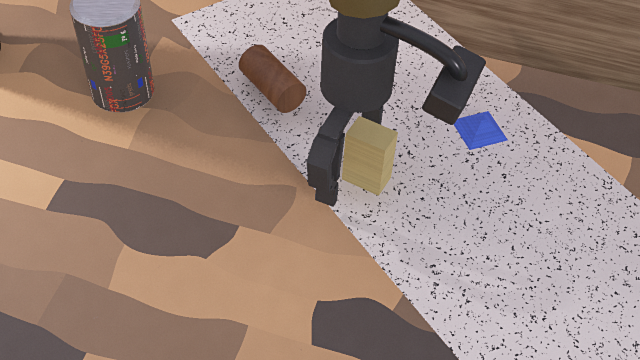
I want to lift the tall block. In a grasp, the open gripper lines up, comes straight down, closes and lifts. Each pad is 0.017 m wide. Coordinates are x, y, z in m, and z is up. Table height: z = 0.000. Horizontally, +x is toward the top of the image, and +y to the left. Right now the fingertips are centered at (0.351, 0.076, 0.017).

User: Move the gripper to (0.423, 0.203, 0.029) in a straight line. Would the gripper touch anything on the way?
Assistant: Yes.
